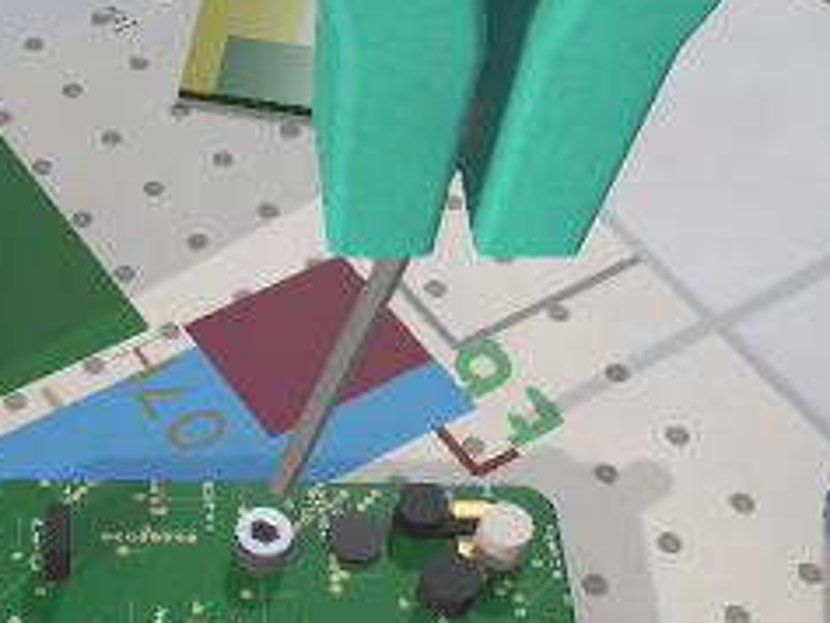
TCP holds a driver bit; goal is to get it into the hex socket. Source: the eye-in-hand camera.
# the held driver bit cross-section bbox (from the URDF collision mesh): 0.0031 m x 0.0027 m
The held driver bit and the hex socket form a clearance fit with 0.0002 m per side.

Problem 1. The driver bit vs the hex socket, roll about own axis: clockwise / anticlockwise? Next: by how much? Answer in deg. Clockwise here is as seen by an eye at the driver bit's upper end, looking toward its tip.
Unclear from this view: somewhere between 14° clockwise and 26° anticlockwise. A closer look or another angle would help.
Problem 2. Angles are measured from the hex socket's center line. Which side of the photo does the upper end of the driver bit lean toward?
The right.
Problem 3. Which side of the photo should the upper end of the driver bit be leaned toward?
The left.
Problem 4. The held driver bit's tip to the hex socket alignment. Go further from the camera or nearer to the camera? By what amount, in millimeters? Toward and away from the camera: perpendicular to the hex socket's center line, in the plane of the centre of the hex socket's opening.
Nearer, 0.3 mm
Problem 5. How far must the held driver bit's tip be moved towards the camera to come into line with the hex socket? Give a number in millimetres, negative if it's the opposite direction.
0.3
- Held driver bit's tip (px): [279, 489]
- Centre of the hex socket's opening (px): [264, 530]
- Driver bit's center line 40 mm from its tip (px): [386, 274]
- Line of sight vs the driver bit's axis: 37°
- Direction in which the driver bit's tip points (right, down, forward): [-0.17, 0.54, 0.82]
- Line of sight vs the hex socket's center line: 33°
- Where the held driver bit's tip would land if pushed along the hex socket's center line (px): [271, 530]
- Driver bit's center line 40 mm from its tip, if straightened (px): [319, 268]
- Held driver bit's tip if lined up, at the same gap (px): [271, 489]
